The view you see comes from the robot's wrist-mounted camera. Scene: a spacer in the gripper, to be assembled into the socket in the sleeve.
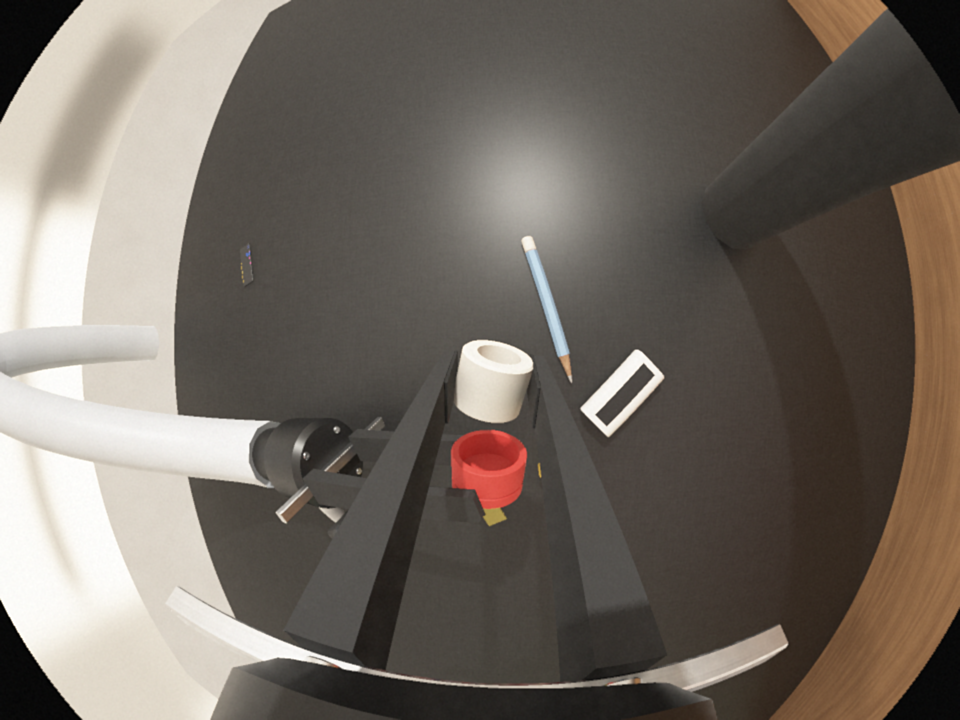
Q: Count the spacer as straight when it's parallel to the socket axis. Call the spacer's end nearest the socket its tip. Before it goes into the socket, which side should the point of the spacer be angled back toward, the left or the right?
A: It should be angled back toward the right.

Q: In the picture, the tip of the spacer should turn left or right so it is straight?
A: right

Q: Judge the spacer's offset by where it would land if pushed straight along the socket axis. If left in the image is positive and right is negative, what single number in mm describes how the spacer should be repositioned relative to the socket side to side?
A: -3 mm

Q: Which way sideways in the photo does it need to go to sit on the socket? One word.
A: right

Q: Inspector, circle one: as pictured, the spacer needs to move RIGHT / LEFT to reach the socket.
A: Right

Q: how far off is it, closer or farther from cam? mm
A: closer, 4 mm
